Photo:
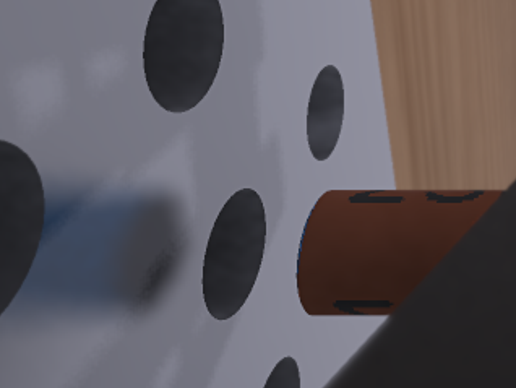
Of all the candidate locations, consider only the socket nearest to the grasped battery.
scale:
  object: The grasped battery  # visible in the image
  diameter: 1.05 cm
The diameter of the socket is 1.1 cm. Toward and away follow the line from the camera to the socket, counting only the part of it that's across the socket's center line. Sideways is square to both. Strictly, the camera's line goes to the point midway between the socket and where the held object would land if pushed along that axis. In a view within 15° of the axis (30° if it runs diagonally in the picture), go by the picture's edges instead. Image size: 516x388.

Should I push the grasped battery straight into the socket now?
Yes. It's lined up and straight, so push it straight in.
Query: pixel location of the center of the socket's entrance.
[236, 252]
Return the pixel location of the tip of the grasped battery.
[319, 251]
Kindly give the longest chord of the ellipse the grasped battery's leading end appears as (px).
122 px
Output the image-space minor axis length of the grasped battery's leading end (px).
42 px
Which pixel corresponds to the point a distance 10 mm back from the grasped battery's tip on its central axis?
[429, 250]
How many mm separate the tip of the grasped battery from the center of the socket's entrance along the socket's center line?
8 mm
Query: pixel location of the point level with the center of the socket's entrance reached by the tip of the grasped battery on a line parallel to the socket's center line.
[237, 251]
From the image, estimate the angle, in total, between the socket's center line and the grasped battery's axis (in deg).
0 degrees
